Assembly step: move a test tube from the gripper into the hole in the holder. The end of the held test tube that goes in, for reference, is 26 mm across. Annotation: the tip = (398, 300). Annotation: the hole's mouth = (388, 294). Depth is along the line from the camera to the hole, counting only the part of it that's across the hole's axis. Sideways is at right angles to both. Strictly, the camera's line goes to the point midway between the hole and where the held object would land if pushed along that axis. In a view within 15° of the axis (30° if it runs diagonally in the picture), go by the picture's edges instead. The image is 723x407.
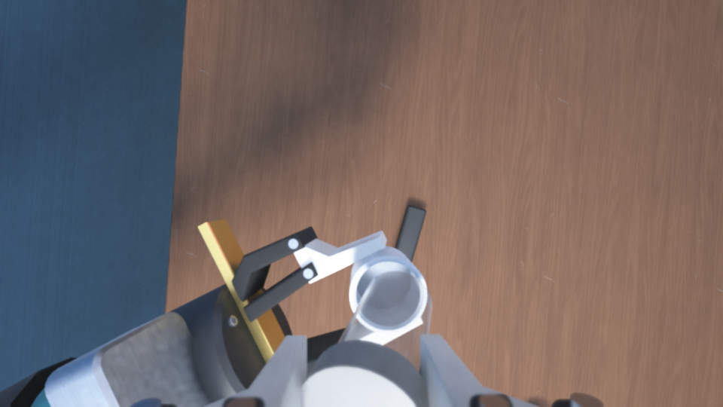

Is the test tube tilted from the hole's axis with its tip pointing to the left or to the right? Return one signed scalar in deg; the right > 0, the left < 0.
20

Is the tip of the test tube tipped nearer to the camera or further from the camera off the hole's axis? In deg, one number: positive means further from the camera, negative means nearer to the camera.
-7
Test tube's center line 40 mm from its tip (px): (374, 374)
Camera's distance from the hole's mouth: 14.3 cm
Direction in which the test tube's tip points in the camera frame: [0.26, -0.24, 0.93]
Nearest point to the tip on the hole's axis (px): (390, 301)
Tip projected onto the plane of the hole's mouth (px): (395, 294)
